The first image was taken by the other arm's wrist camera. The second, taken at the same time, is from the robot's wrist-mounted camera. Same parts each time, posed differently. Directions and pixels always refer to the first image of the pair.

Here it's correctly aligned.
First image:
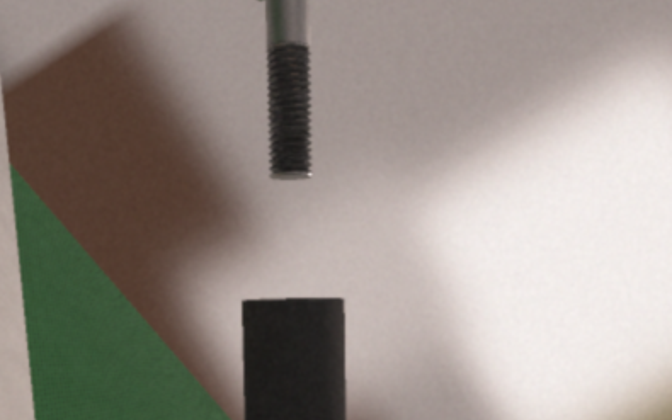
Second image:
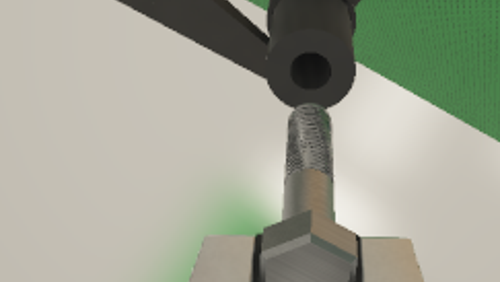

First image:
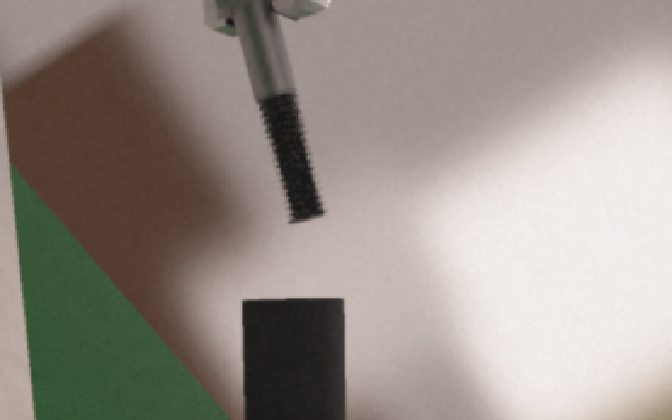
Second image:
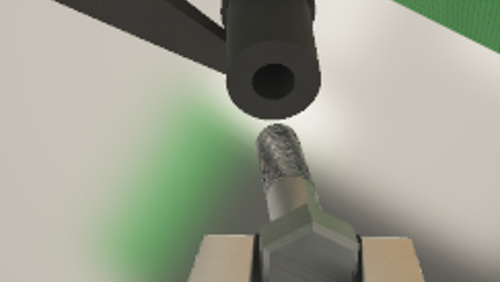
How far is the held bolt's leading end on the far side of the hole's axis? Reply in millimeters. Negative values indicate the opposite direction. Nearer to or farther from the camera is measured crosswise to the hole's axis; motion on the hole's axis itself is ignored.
2.3

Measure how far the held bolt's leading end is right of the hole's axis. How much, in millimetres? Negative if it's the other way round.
3.0

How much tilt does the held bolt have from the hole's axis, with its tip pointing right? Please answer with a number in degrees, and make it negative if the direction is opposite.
14

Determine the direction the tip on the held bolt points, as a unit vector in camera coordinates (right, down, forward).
[0.25, 0.95, 0.20]

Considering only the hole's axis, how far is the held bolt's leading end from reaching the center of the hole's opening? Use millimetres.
14.4 mm

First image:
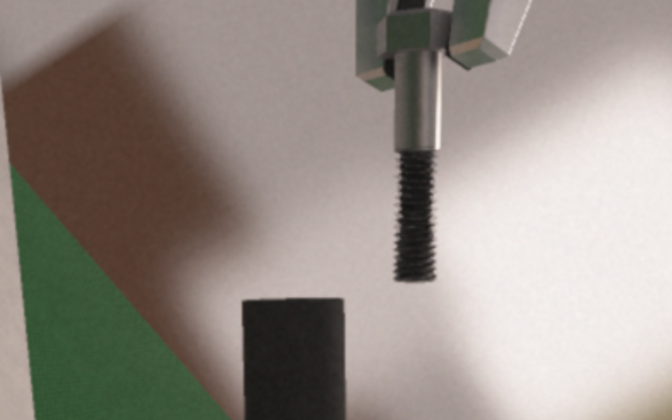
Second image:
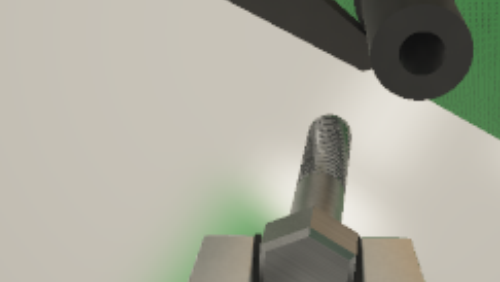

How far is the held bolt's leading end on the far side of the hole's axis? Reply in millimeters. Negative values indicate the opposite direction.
-1.9

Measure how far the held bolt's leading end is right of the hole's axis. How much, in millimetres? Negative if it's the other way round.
21.7

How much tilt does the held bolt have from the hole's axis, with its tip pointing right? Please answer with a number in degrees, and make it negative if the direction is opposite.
-1

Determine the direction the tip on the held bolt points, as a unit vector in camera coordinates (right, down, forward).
[0.01, 0.98, 0.20]

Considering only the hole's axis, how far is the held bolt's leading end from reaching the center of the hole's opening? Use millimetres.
3.0 mm
